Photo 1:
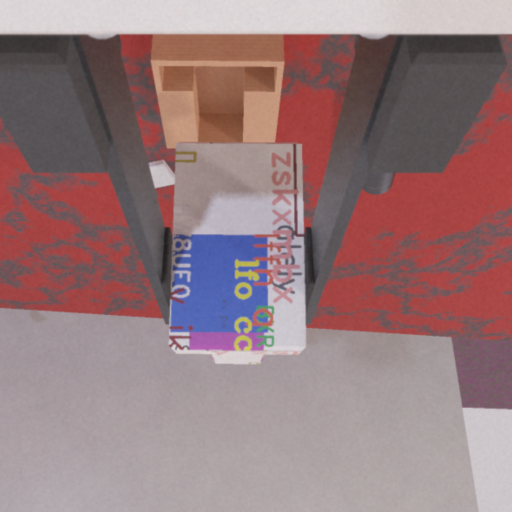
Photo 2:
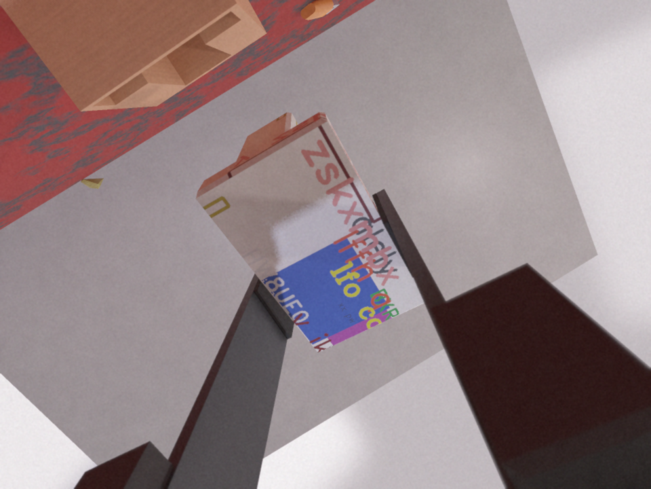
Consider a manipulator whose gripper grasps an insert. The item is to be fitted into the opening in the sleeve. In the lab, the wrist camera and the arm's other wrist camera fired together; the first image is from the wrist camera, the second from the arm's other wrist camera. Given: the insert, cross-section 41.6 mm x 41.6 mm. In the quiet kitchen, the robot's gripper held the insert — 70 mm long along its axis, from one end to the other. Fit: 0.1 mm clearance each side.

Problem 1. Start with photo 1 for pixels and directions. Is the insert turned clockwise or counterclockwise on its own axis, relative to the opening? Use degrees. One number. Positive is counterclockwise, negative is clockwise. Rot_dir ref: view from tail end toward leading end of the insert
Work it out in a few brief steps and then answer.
Across its leading end, its midline runs from (186, 170) to (291, 170)
Matched to the opening, that would run from (186, 169) to (291, 171)
So it's rolled about 1° counterclockwise
Answer: 1
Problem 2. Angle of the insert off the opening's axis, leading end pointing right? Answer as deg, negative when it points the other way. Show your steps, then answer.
Leading end at (238, 170)
50 mm back along its center line: (237, 301)
If it were straight, that would be at (238, 294)
The difference has a component of 0.5 px left
At about 2.91 px/mm, that's 0.5 / 2.91 = 0.2 mm
Its tail end leans asin(0.2 / 50) = 0° that way
Answer: 0
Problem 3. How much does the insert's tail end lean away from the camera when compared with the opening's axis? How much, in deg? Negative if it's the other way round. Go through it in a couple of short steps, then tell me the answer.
Leading end at (238, 170)
50 mm back along its center line: (237, 301)
If it were straight, that would be at (238, 294)
The difference has a component of 8.7 px away from the camera
At about 1.11 px/mm, that's 8.7 / 1.11 = 7.8 mm
Its tail end leans asin(7.8 / 50) = 9° that way, so its leading end points toward the camera
Answer: 9
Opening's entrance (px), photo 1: (219, 109)
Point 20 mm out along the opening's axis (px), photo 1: (218, 151)
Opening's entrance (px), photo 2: (187, 66)
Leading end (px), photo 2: (262, 138)
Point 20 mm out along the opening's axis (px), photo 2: (227, 128)
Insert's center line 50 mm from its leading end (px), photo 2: (339, 256)
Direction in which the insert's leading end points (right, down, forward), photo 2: [-0.49, -0.75, -0.45]
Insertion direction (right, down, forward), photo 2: [-0.50, -0.81, -0.31]
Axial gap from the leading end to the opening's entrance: 27.7 mm
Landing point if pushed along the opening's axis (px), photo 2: (210, 52)
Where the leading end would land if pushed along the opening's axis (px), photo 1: (238, 111)
